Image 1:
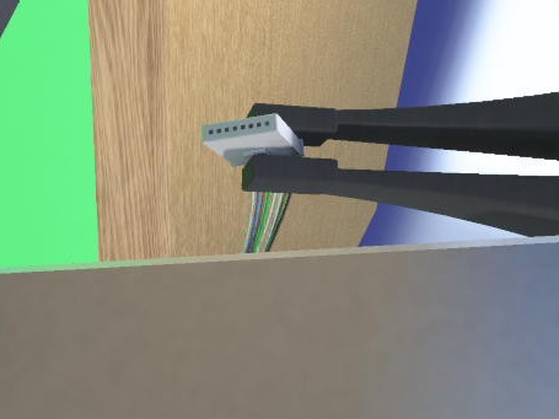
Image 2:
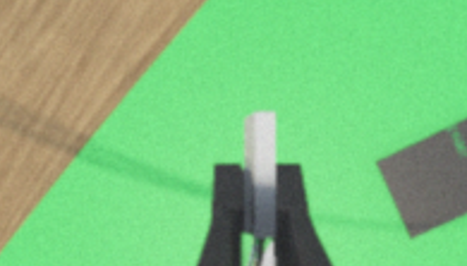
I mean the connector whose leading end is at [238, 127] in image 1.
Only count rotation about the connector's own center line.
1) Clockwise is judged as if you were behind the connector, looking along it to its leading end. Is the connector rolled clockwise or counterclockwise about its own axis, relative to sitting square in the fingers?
clockwise

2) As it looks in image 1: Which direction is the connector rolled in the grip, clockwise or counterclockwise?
counterclockwise
